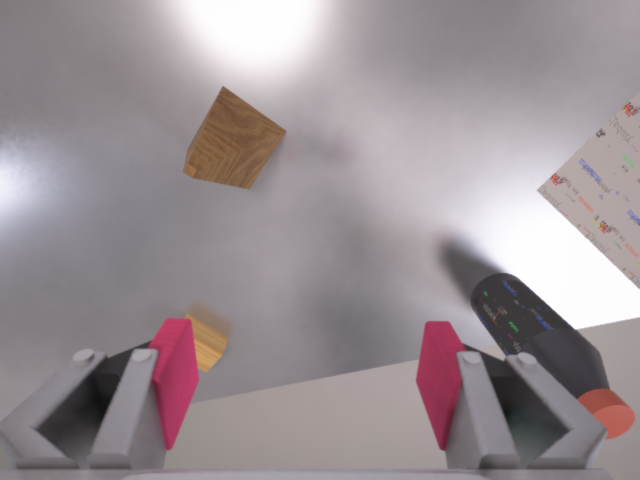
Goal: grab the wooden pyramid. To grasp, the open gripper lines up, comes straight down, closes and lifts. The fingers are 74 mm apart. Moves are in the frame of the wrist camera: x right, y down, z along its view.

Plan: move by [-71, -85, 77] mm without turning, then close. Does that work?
Yes.

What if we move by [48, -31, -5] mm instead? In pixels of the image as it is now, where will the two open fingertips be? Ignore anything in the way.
[342, 255] and [572, 259]

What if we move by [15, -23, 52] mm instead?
[264, 267] and [420, 269]

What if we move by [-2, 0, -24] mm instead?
[155, 378] and [435, 380]

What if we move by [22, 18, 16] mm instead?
[270, 386] and [466, 387]
